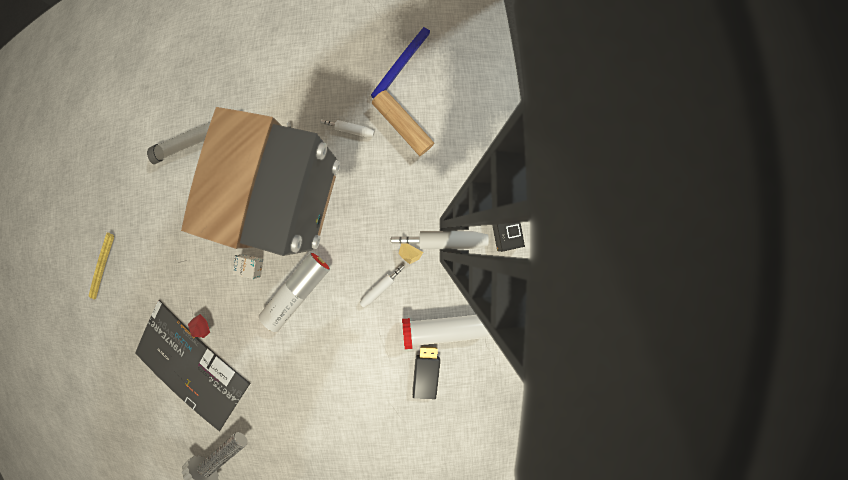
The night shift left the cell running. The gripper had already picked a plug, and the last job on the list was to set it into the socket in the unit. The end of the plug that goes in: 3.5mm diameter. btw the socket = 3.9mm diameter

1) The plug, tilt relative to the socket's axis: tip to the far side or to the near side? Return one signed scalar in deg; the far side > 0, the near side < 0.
7

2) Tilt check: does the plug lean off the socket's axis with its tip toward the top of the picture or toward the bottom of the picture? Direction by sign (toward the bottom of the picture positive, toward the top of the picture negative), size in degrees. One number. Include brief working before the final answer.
Tip at (390, 239)
30 mm back along its center line: (453, 239)
If it were straight, that would be at (450, 255)
The difference has a component of 15.7 px toward the top of the picture
At about 2.08 px/mm, that's 15.7 / 2.08 = 7.5 mm
Its tail end leans asin(7.5 / 30) = 14° that way, so its tip points toward the bottom of the picture
=> 14
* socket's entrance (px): (318, 220)
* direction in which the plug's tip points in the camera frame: [-1.00, 0.00, 0.04]
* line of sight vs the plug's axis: 82°
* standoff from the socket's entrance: 37.0 mm
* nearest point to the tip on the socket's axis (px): (391, 240)
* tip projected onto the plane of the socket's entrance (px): (317, 220)
